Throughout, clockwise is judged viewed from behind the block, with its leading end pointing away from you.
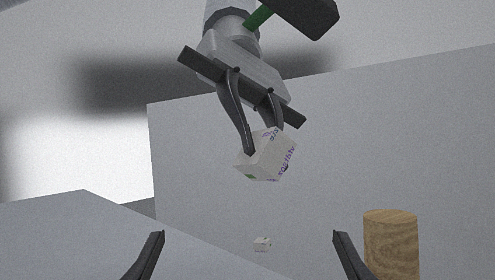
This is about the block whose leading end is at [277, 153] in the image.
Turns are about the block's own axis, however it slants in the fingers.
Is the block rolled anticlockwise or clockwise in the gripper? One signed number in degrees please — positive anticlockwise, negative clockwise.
11
